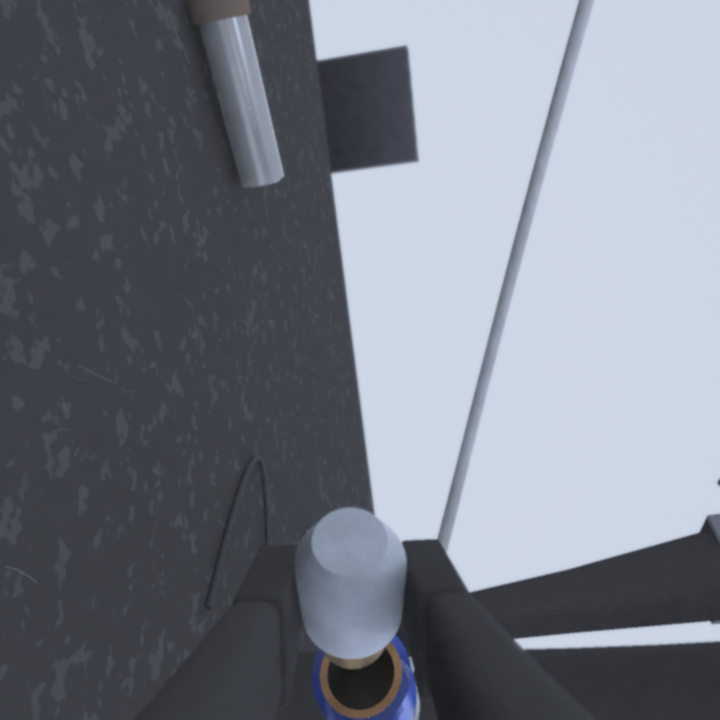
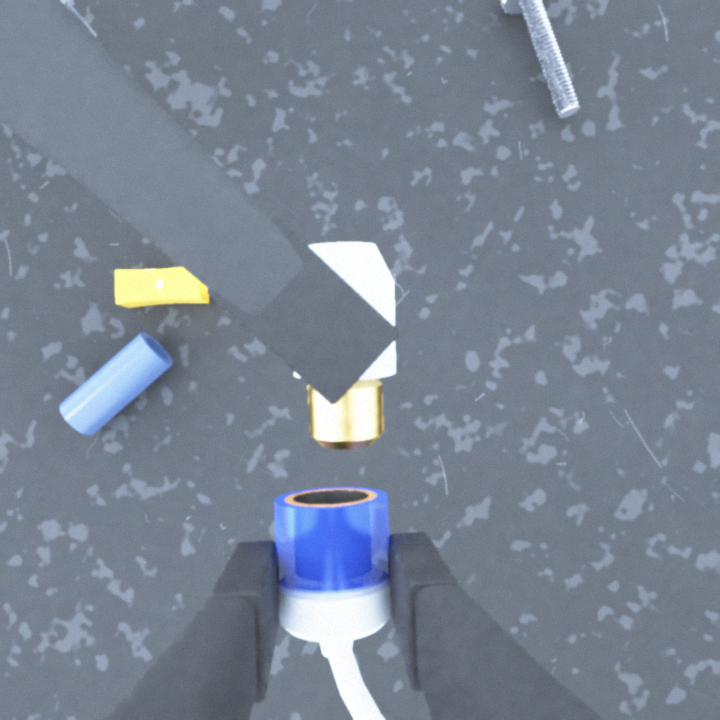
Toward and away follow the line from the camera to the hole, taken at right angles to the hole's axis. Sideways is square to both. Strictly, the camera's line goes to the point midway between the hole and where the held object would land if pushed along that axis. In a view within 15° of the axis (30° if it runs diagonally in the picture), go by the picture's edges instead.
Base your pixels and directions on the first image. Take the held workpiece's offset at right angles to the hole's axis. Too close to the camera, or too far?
Too far.

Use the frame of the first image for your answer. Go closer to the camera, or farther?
Closer.

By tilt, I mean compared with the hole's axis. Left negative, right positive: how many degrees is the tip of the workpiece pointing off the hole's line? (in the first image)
-8°

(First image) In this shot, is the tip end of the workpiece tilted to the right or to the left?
It's tilted to the left.
